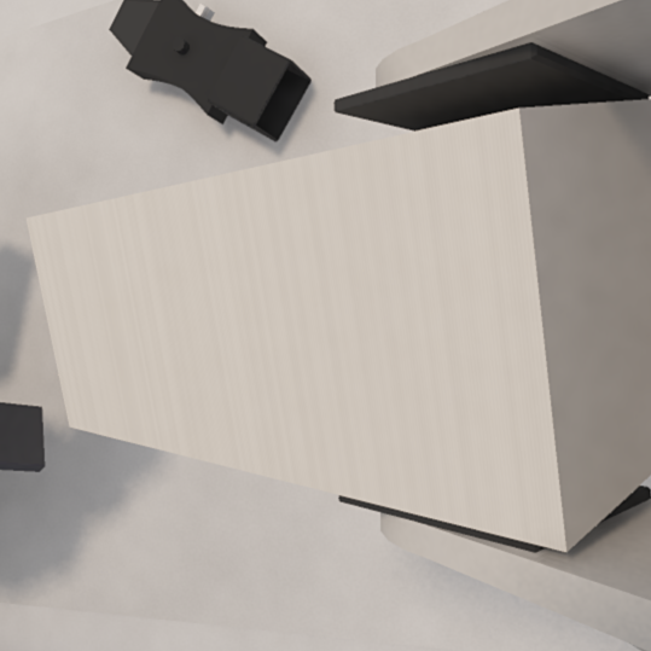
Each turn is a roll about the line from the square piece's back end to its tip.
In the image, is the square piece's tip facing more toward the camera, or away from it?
Away

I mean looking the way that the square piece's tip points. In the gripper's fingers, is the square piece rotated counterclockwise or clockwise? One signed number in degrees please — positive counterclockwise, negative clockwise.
11

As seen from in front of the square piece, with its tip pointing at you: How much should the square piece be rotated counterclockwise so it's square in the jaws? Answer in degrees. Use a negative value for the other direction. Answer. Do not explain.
11
